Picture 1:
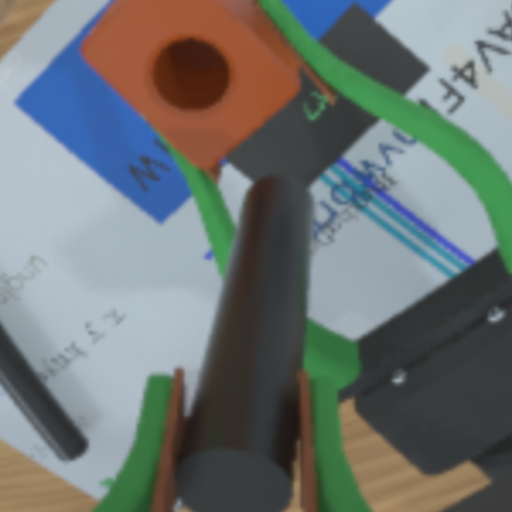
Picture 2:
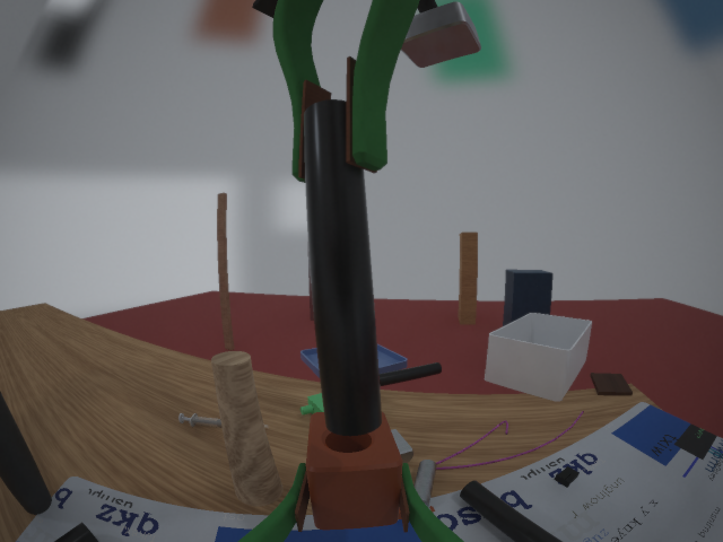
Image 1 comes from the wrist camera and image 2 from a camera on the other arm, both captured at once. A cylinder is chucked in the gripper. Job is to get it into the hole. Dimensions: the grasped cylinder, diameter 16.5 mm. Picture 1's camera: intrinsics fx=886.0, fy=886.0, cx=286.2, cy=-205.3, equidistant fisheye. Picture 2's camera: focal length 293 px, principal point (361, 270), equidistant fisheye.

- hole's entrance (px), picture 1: (190, 77)
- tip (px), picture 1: (279, 207)
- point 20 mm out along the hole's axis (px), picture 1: (182, 105)
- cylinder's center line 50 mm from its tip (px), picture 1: (259, 330)
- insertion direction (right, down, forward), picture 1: [-0.01, -0.01, 1.00]
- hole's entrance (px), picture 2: (348, 437)
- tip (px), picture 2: (353, 421)
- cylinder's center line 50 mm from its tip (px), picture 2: (339, 249)
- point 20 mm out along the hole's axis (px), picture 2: (347, 396)
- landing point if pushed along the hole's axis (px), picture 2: (355, 485)
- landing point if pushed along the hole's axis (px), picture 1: (278, 160)
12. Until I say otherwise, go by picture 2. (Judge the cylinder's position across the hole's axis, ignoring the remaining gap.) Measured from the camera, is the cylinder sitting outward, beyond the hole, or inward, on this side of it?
Inward
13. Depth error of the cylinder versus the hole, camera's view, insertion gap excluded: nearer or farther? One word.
nearer
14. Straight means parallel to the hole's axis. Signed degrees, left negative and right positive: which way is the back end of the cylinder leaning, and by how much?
-3°
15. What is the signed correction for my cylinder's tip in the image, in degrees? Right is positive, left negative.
-3°
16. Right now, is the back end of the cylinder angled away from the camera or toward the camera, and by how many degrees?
Away from the camera, 3 degrees
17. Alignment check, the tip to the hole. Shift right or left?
left
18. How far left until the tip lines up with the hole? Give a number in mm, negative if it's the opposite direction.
+2.0
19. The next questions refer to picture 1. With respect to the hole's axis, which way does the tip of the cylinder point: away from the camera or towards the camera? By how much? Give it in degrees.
towards, 1°
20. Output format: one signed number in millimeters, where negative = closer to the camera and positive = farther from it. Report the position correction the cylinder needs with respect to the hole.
-19.9
